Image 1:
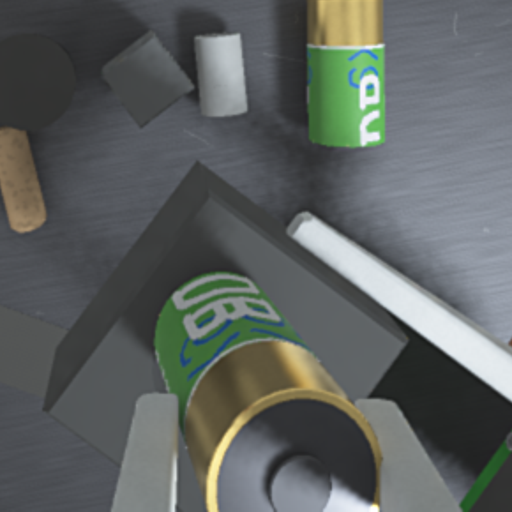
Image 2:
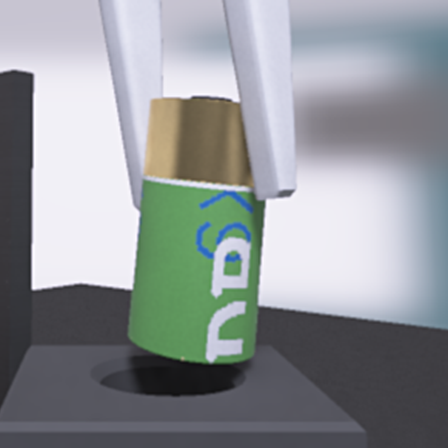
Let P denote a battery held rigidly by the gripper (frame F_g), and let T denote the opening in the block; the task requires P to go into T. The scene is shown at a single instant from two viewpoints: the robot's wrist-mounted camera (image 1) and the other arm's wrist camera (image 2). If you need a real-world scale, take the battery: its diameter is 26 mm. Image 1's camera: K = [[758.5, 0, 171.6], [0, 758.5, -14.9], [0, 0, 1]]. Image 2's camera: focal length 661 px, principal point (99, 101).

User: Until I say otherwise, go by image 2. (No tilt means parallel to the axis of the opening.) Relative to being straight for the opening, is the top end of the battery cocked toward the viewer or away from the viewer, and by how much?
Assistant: Toward the viewer, 4°
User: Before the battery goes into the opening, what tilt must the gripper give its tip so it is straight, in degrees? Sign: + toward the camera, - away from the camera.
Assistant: +4°
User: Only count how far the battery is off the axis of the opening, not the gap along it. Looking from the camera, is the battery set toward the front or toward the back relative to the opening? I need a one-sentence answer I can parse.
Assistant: It is set toward the back.
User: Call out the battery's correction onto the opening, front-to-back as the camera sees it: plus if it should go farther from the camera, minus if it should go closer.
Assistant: -7 mm
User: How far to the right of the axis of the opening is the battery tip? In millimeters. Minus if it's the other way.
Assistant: 5
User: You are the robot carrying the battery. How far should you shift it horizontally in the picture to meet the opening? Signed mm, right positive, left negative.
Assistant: -5 mm
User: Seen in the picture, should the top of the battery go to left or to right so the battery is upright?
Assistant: left
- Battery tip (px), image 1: (217, 336)
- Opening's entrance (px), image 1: (224, 367)
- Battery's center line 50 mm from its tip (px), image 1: (298, 484)
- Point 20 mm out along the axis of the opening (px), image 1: (237, 420)
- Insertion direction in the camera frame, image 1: [-0.05, 0.01, 1.00]
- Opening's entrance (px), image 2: (167, 373)
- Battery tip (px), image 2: (190, 343)
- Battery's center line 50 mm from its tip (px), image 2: (210, 103)
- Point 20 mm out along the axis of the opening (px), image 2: (165, 268)
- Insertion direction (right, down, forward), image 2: [0.00, 0.99, -0.14]
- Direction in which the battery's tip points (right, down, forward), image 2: [-0.10, 0.99, -0.06]
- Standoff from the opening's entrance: 4 mm
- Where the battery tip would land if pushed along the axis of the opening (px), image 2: (190, 364)
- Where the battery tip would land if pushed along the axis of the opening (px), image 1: (215, 326)
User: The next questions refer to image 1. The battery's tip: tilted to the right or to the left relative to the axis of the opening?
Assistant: Left
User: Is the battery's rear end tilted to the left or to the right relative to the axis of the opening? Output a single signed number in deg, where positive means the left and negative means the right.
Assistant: -7
